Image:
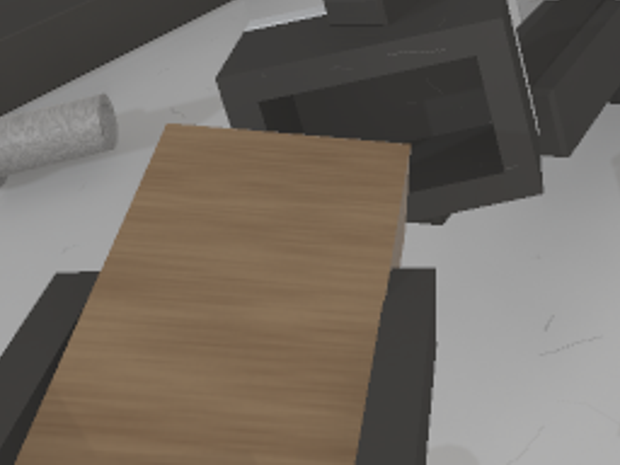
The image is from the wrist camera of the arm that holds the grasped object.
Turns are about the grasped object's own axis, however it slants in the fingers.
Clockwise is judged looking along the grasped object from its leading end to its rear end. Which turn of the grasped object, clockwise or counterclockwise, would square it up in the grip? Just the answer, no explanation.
clockwise
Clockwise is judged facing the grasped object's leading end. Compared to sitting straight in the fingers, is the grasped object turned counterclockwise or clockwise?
counterclockwise
